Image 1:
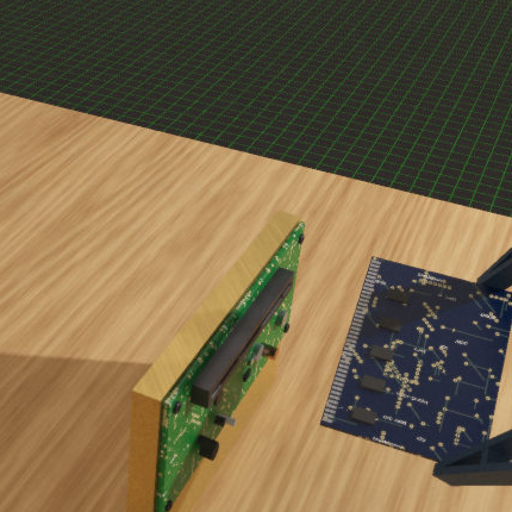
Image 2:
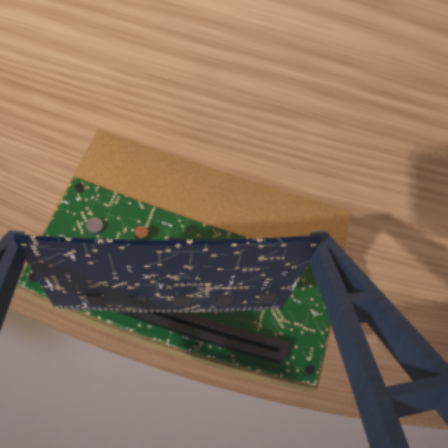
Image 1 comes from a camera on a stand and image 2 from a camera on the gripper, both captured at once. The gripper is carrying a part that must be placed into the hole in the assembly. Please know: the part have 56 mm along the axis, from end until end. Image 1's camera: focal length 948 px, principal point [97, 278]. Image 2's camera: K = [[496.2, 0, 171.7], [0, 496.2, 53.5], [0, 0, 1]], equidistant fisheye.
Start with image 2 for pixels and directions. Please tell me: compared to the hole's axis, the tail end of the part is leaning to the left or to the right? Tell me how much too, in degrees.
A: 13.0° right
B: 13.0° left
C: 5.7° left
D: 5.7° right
C
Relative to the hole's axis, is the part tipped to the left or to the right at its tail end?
Left
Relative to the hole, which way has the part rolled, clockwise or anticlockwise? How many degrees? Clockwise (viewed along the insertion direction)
Anticlockwise, 18.5°
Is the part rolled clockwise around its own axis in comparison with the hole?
No
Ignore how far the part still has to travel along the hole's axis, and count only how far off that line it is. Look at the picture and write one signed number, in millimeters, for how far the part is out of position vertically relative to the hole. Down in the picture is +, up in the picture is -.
+3.0 mm
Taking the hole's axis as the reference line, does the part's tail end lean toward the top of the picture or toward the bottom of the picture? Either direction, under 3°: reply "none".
Up
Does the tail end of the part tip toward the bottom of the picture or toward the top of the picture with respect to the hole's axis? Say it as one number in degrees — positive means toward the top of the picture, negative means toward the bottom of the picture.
+4.2
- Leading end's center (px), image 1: [347, 335]
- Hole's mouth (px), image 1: [254, 335]
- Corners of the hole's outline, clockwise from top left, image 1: [289, 283], [289, 287], [213, 394], [214, 390]
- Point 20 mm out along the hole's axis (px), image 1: [303, 351]
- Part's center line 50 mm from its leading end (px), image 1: [483, 374]
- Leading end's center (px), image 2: [168, 310]
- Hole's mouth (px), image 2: [188, 323]
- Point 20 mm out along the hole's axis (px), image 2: [195, 311]
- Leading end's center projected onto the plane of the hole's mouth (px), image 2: [160, 329]
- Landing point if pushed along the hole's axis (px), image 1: [265, 309]
